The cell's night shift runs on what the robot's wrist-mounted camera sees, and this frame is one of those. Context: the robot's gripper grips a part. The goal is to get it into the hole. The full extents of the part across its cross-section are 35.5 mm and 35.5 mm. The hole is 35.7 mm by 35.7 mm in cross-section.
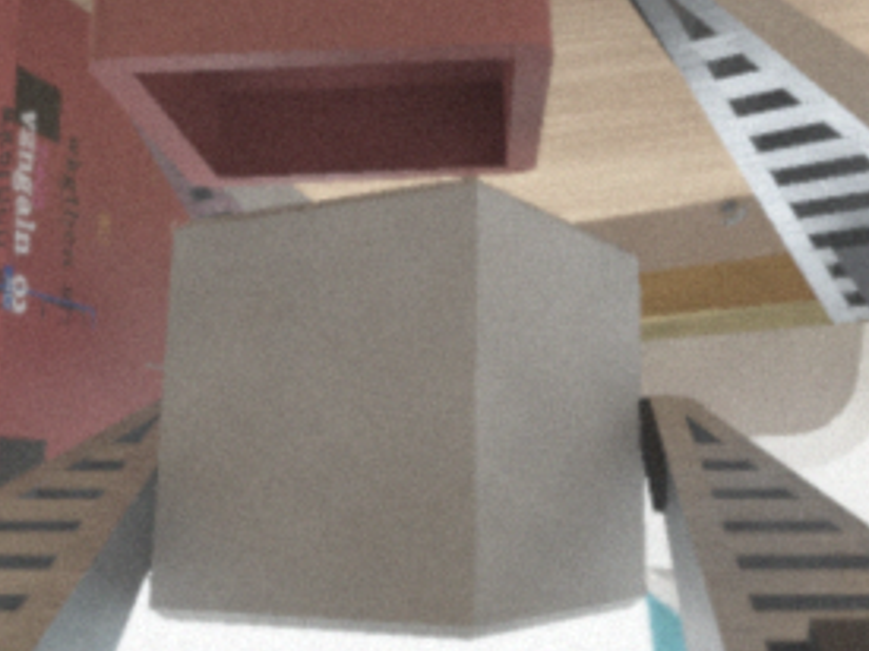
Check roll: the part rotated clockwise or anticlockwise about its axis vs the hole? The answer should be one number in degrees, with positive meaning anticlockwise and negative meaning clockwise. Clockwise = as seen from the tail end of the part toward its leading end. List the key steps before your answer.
Across its leading end, its midline runs from (297, 250) to (557, 216)
Matched to the hole, that would run from (263, 233) to (574, 235)
So it's rolled about 30° anticlockwise
Answer: 30

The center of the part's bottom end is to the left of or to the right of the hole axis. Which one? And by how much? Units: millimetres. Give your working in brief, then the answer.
Leading end at (419, 234), hole at (346, 126)
Gap along the axis ≈ 12.3 mm
Pushed straight in, it lands at (415, 125)
Its miss has a component of 68.7 px to the right
Scale that way ≈ 9.23 px/mm
Offset = 68.7 / 9.23 = 7.4 mm
Answer: 7.4 mm right

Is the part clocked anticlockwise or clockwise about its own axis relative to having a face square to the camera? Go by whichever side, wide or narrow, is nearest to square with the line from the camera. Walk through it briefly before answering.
Across its leading end, its midline runs from (297, 250) to (557, 216)
Square to the camera, that would run from (262, 231) to (573, 237)
So it's rolled about 34° anticlockwise
Answer: Anticlockwise

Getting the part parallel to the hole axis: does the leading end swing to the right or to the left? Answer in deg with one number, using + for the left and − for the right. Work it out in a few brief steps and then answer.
Leading end at (419, 234)
30 mm back along its center line: (413, 524)
If it were straight, that would be at (429, 524)
The difference has a component of 15.6 px to the left
At about 9.97 px/mm, that's 15.6 / 9.97 = 1.6 mm
Its tail end leans asin(1.6 / 30) = 3° that way, so its leading end points to the right
Answer: 3

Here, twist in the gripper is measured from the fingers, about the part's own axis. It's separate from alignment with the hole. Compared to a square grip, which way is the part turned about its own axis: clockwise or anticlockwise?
Anticlockwise

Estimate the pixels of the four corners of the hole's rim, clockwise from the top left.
(131, 72), (515, 57), (507, 166), (218, 179)

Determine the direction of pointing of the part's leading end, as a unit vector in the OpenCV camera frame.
[0.00, -0.97, 0.23]
